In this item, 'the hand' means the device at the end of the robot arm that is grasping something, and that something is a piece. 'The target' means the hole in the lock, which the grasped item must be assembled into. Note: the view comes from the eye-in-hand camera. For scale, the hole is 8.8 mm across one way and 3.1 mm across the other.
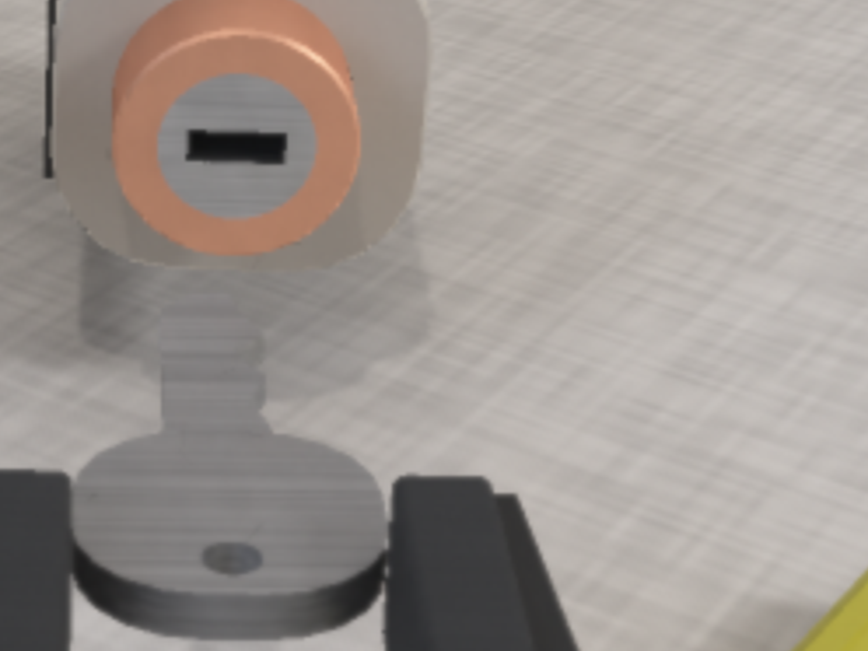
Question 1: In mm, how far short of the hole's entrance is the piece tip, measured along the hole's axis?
30.8 mm
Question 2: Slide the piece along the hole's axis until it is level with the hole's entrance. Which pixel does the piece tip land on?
(202, 144)
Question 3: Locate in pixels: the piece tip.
(212, 306)
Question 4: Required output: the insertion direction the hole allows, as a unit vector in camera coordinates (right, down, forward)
[0.02, -0.44, 0.90]
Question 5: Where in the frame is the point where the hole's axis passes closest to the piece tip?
(251, 309)
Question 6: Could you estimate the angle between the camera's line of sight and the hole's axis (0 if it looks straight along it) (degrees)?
24°
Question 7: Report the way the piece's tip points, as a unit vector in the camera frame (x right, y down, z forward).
[0.02, -0.41, 0.91]
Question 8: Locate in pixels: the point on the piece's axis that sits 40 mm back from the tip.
(231, 585)
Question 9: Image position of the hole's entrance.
(236, 147)
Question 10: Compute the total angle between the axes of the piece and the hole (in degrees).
1°
